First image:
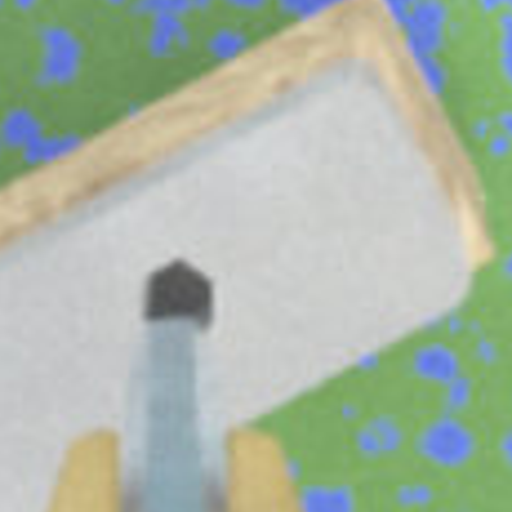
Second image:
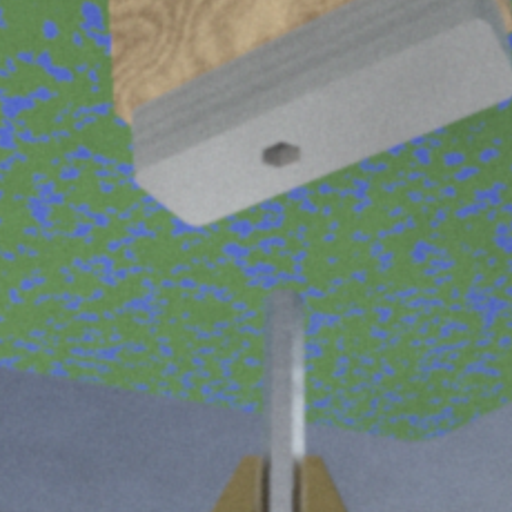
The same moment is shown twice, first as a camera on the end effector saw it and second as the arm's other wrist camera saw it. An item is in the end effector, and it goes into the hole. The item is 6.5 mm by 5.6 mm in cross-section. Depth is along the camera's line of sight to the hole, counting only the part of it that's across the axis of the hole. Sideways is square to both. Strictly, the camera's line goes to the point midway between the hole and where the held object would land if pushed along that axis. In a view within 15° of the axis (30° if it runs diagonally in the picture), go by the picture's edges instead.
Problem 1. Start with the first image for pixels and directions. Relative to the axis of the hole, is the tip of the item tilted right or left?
Left
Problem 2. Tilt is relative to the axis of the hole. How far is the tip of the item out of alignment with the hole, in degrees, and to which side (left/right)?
5 degrees, left
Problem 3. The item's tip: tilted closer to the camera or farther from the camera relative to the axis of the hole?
Farther
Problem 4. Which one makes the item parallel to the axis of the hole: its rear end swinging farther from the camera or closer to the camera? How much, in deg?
Farther, 4°
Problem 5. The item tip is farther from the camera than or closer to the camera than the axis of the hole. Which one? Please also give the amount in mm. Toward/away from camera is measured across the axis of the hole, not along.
Closer, 3.5 mm
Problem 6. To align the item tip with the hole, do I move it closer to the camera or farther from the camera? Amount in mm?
Farther, 3.5 mm
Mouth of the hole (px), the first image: (177, 302)
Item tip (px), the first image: (171, 359)
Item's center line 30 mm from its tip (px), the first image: (174, 502)
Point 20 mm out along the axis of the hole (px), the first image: (151, 375)
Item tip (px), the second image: (284, 296)
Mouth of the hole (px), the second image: (281, 156)
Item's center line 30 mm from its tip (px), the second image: (282, 468)
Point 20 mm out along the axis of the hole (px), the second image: (293, 256)
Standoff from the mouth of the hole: 25.6 mm
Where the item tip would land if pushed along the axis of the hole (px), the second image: (269, 167)
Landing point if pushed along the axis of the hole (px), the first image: (202, 267)
